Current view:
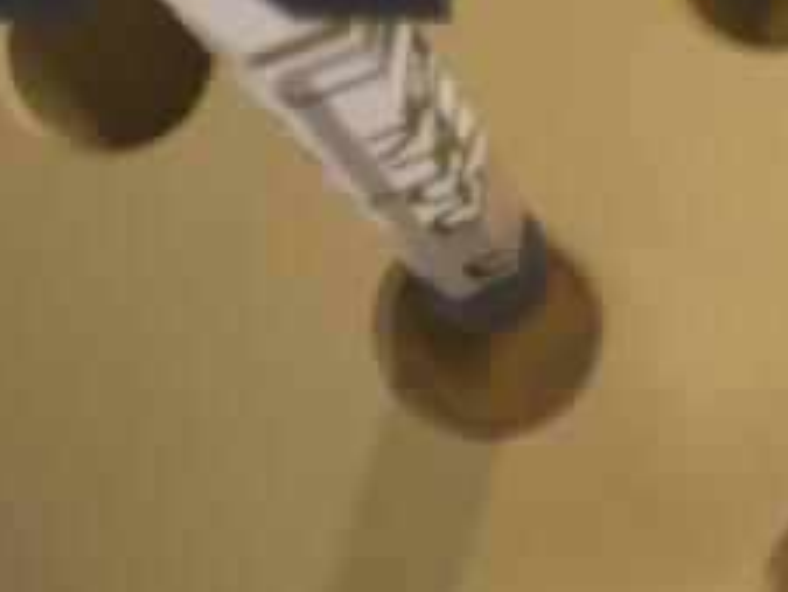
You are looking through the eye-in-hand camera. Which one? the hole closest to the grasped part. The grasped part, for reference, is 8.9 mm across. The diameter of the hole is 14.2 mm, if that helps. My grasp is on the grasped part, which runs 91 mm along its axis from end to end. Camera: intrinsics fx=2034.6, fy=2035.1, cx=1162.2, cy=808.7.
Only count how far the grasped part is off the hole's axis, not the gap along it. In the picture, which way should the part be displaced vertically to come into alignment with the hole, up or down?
Down
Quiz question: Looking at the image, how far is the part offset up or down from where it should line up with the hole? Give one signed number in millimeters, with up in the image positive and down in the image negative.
+3.6 mm
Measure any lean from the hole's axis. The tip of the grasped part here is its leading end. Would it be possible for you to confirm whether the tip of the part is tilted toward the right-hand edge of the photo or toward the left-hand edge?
It is tilted toward the left-hand edge.
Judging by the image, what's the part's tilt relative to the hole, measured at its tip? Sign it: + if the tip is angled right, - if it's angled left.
-8°
